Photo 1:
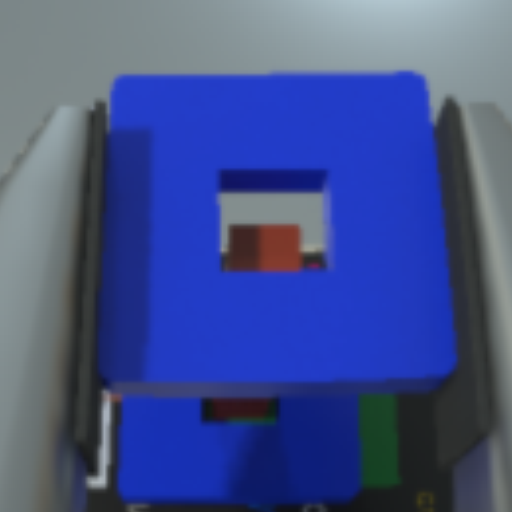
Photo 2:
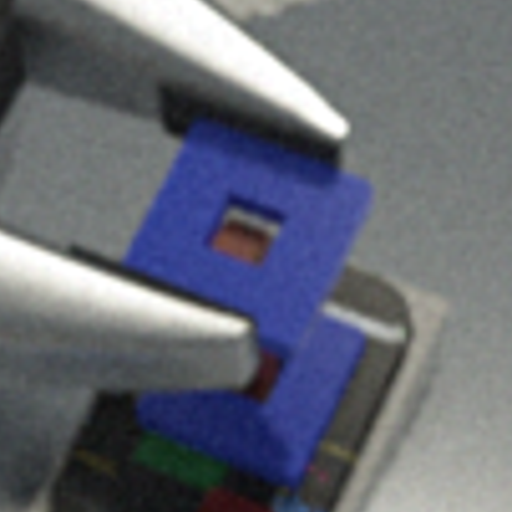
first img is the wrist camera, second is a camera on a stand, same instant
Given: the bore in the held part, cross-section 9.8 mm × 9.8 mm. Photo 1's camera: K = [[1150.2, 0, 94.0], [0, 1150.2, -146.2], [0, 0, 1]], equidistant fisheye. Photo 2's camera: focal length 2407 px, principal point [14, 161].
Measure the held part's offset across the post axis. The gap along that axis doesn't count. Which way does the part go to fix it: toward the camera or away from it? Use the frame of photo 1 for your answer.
Toward the camera, 1.5 mm.

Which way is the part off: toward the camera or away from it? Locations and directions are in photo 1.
Away from the camera, 1.5 mm.

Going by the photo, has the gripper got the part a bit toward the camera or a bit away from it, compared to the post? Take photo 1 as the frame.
A bit away from the camera, 1.5 mm.
